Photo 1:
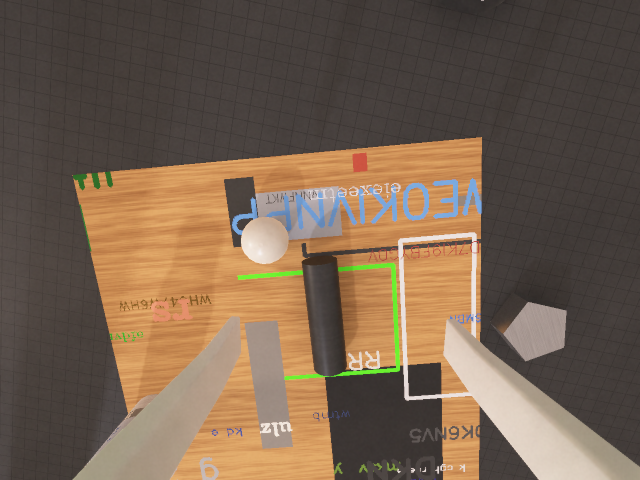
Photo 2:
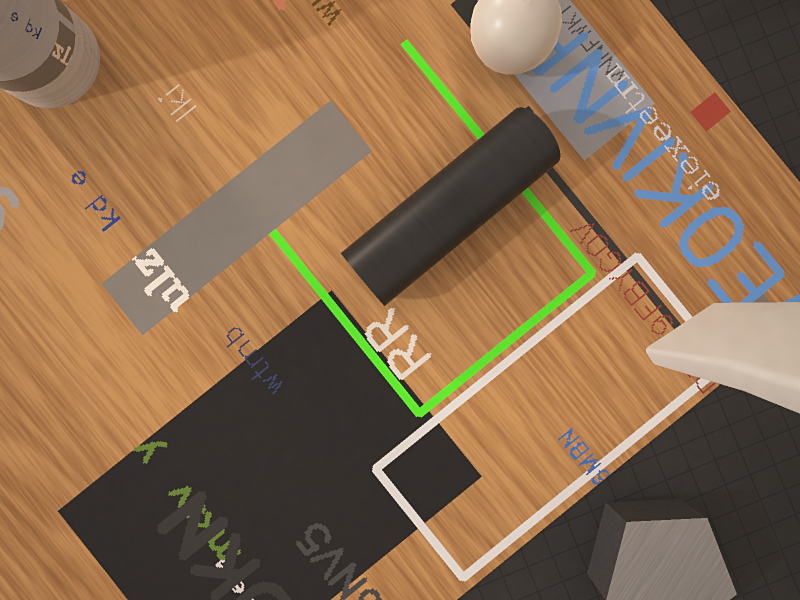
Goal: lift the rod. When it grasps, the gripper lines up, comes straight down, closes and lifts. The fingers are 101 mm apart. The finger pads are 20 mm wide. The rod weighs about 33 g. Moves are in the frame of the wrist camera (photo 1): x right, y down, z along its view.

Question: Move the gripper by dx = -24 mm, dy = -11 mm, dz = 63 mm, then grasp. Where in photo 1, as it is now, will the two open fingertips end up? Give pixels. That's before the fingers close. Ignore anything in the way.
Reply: [229, 292] and [375, 294]

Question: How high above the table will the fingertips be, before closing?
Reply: 12 mm

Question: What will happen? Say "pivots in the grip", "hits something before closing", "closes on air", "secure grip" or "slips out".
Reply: secure grip

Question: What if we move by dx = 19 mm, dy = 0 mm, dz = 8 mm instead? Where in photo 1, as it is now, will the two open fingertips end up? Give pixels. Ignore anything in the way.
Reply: [280, 330] and [475, 332]

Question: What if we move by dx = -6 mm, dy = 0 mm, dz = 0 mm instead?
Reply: [228, 335] and [432, 337]
